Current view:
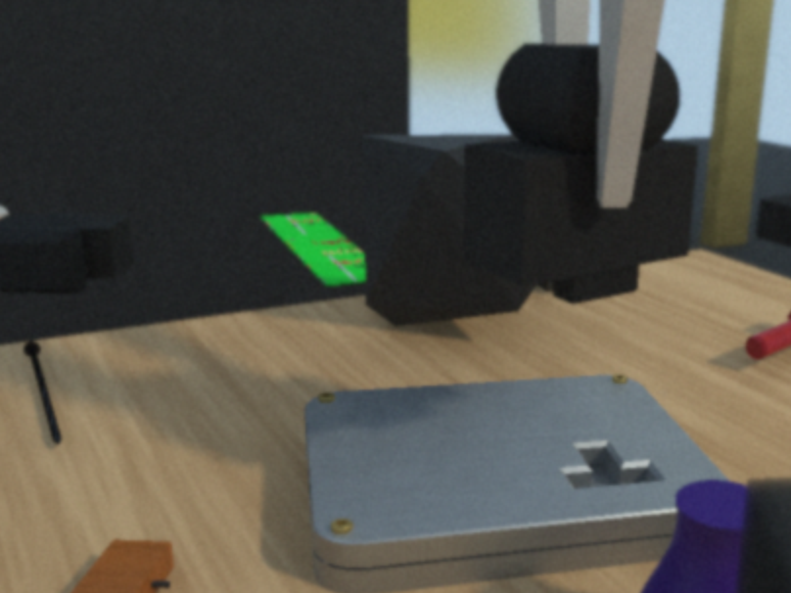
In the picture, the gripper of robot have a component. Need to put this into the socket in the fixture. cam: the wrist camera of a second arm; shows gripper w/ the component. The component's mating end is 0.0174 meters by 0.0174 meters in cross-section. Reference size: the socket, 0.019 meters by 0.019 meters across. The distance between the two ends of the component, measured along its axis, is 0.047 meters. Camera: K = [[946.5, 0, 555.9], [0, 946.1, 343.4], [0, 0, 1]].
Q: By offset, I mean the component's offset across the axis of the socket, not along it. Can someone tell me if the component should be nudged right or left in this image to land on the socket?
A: It should be nudged right.
